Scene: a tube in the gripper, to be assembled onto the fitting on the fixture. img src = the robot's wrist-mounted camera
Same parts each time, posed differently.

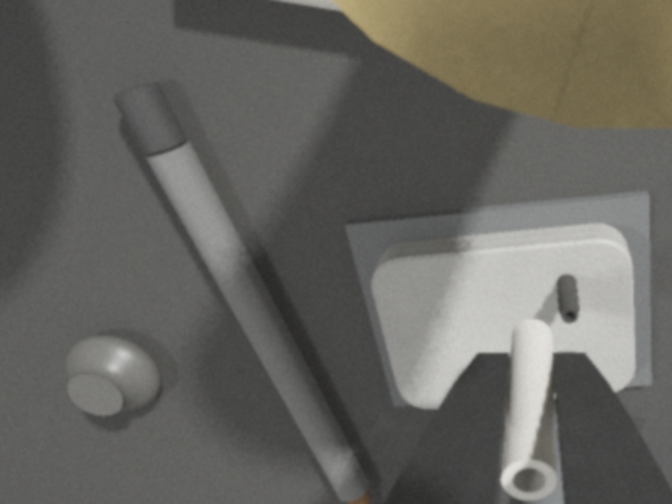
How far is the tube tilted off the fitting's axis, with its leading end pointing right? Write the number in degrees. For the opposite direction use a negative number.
1

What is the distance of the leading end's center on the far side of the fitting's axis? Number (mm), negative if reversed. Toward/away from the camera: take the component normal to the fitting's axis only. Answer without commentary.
0.3

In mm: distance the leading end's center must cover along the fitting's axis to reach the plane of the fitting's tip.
7.4 mm

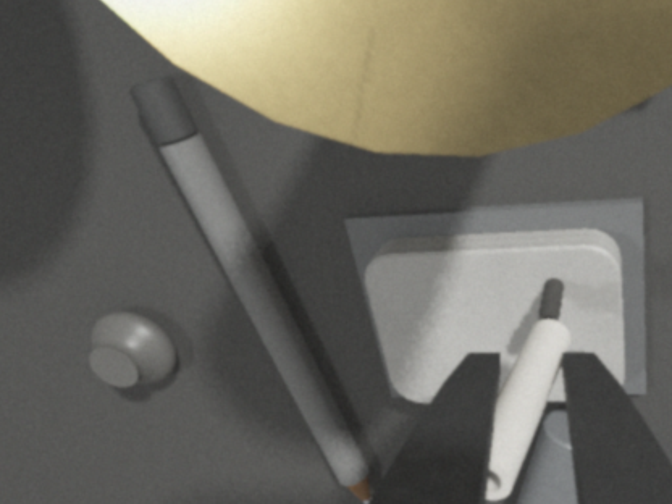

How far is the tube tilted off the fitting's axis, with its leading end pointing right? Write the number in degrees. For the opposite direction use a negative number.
9

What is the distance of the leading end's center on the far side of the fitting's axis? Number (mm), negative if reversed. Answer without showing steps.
-0.6

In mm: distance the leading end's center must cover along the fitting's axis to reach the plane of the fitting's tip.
6.8 mm

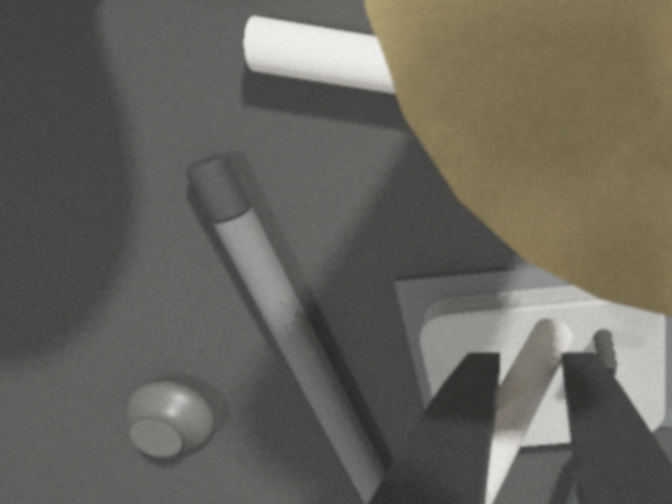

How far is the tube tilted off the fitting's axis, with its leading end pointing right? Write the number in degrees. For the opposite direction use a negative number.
22

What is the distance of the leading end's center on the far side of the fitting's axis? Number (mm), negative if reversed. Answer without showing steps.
-19.5

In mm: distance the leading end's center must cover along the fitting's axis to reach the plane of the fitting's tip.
10.4 mm

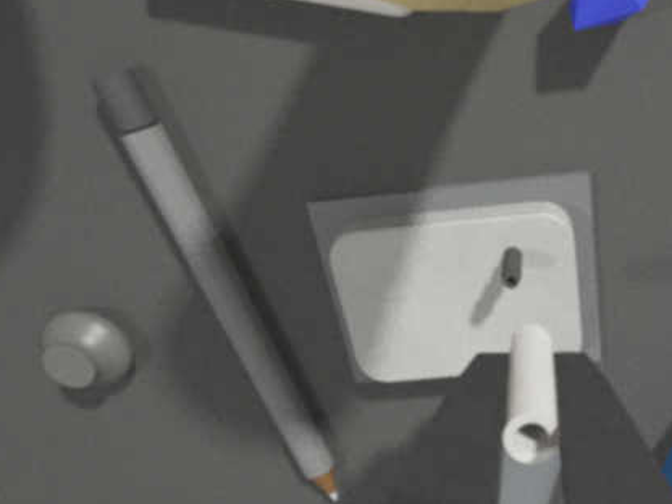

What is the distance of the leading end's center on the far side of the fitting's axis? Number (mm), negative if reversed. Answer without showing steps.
5.1

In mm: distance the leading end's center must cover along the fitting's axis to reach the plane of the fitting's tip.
20.9 mm

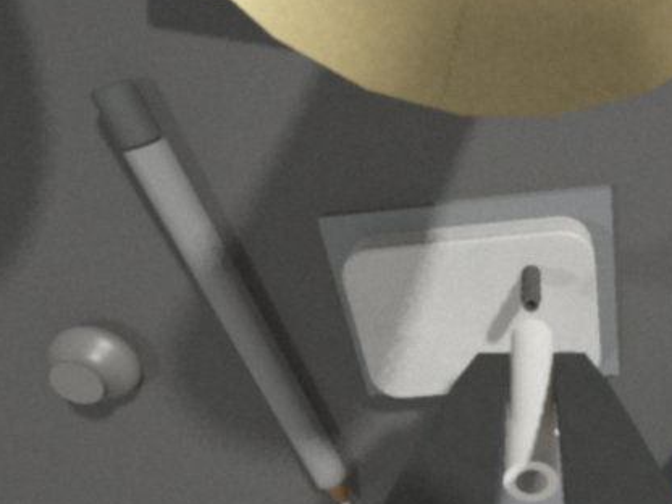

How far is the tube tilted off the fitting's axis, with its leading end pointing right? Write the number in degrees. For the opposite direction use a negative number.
0

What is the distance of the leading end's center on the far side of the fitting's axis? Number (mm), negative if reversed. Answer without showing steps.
0.0

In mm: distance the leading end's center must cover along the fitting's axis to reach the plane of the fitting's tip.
13.7 mm

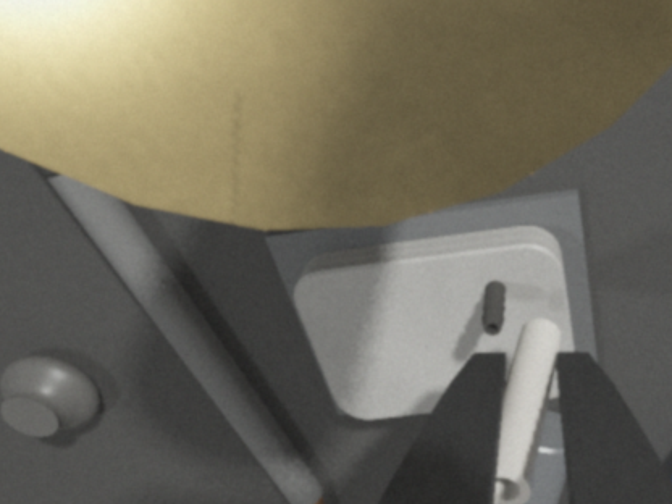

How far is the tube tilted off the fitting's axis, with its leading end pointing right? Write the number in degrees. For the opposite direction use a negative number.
9

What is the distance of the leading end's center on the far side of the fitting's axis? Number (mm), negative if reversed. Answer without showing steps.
0.9

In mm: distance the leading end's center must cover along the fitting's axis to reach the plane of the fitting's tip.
0.8 mm

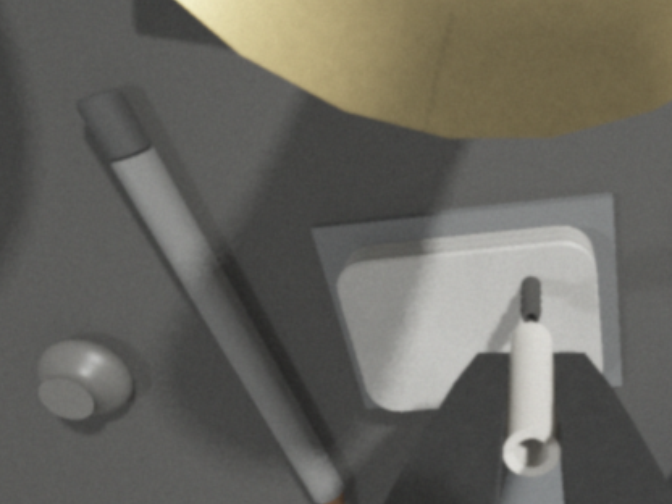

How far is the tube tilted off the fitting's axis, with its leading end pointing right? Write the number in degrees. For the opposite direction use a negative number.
0

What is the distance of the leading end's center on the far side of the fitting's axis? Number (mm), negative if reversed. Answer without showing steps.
1.2

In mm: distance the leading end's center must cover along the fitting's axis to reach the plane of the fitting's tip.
7.8 mm

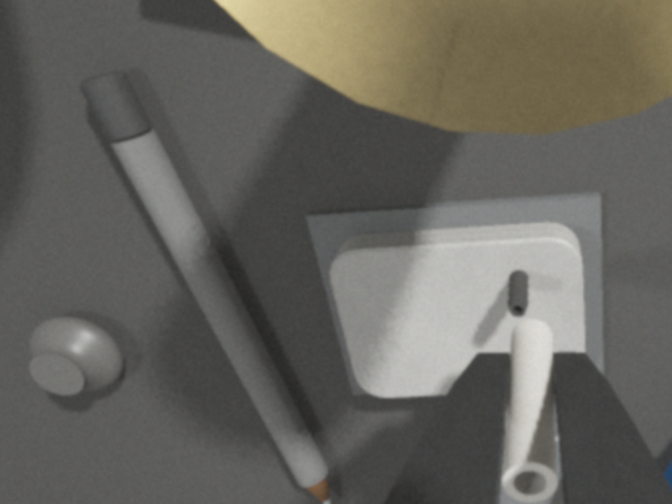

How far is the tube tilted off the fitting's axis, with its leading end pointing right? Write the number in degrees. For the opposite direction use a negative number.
0

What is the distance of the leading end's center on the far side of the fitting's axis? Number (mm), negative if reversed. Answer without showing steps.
-1.4

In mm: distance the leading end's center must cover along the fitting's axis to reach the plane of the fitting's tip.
13.5 mm
